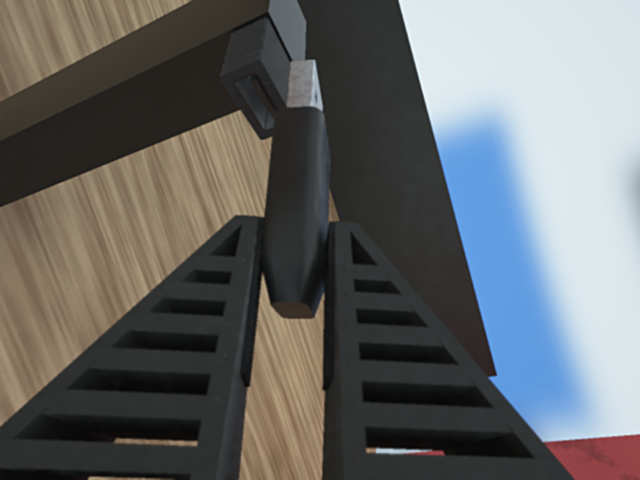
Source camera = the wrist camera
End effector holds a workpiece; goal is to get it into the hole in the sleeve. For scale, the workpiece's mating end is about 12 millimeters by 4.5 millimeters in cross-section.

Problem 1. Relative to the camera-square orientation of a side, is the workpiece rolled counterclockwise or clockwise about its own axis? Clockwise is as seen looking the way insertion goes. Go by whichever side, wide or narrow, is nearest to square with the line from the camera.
Counterclockwise
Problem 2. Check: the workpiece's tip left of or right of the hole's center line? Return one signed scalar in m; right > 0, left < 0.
+0.0090
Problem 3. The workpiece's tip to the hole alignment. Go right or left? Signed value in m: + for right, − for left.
-0.0090
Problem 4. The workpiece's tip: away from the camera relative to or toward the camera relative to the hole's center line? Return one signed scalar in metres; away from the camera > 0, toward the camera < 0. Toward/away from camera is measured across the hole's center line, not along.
-0.0071
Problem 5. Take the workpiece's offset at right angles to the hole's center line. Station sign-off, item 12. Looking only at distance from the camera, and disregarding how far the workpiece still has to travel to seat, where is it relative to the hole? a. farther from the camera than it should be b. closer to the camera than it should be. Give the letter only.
b
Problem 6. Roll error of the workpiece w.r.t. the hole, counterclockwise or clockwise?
Clockwise
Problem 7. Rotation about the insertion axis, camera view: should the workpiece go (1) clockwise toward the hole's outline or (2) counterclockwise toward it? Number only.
2
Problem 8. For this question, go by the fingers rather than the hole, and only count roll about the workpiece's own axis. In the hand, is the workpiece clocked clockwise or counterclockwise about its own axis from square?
Counterclockwise
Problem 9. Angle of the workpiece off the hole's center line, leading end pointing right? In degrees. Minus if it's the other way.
0
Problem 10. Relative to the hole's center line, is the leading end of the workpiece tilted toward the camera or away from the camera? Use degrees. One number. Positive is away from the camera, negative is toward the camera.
-14
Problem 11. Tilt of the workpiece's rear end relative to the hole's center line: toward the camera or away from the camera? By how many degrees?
Away, 14°
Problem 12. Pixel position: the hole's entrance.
(260, 103)
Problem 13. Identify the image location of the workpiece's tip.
(307, 84)
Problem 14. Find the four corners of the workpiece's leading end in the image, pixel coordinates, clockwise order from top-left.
(290, 60), (314, 58), (322, 106), (301, 107)
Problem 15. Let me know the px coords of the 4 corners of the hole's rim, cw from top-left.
(234, 82), (255, 73), (284, 122), (264, 130)
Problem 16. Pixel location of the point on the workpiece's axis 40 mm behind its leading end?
(295, 282)
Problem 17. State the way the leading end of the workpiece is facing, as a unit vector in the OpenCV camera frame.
[0.04, -0.92, 0.40]
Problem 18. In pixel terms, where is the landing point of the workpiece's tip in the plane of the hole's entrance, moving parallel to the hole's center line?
(307, 77)
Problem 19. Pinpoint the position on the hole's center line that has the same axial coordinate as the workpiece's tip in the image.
(259, 110)
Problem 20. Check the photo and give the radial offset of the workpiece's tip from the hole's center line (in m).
0.0115 m
